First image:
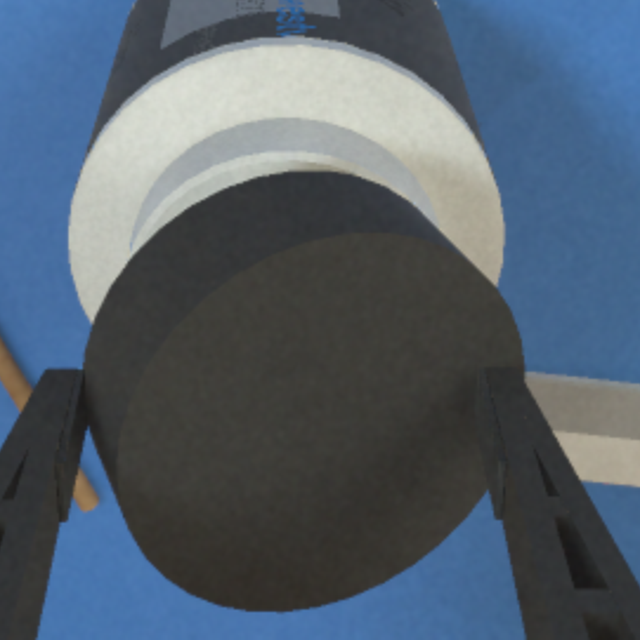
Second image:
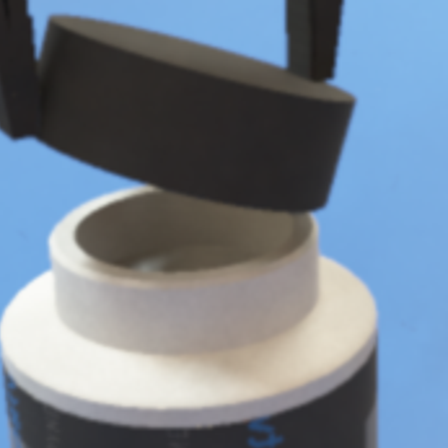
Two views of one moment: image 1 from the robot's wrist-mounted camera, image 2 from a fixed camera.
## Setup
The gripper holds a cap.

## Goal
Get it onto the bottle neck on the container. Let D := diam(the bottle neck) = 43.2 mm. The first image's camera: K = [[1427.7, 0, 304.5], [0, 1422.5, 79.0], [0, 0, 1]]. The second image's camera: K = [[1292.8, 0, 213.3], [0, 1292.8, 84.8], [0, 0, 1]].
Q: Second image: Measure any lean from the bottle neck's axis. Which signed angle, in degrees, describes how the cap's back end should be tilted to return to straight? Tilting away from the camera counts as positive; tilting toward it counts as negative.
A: -9.1°

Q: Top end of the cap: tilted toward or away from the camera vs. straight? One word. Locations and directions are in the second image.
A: away

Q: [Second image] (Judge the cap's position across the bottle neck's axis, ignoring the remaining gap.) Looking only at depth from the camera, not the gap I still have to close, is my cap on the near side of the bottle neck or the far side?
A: It's on the near side.

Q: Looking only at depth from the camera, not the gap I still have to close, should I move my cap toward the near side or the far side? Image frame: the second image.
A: Toward the far side.

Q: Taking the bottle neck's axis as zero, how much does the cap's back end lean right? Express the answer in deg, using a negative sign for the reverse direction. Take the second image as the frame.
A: 18.0

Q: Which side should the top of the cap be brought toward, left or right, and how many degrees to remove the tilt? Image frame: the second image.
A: Left, 18.0°
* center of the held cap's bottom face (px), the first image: (278, 352)
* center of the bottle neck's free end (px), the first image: (287, 303)
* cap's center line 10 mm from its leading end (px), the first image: (308, 395)
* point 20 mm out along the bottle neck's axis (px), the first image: (287, 390)
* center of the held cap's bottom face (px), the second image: (175, 161)
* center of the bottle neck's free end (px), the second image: (183, 226)
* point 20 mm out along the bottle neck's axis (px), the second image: (177, 107)
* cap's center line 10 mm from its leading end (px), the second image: (191, 101)
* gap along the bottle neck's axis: 11 mm
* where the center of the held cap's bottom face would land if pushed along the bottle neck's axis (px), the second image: (178, 228)
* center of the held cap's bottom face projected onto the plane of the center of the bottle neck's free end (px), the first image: (279, 305)
